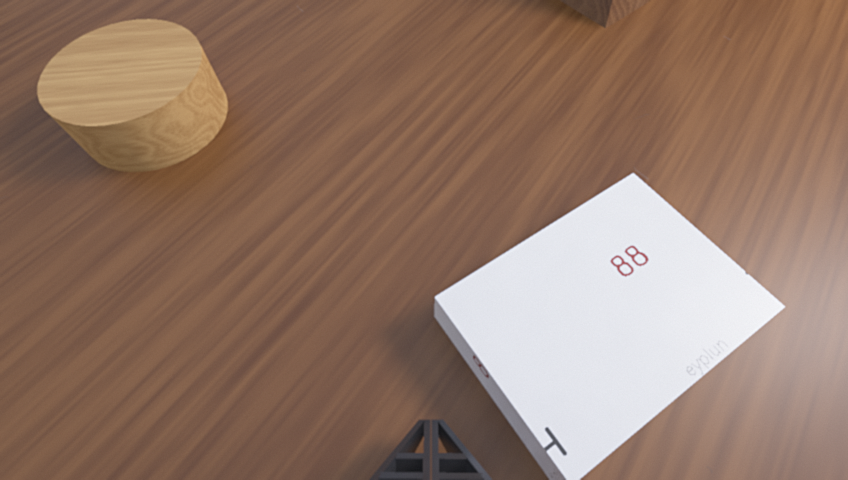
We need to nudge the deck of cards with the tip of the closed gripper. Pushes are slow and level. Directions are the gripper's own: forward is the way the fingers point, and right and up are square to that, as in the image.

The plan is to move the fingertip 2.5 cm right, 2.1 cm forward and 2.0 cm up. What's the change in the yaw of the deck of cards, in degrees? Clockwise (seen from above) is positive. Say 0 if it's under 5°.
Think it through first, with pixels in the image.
The push goes from (431, 426) to (513, 326).
In the image, it goes mostly up.
The center of mass is at (598, 311).
The push's line passes left of the center of mass.
Pushing up, left of the center of mass, turns it clockwise.
Answer: 7
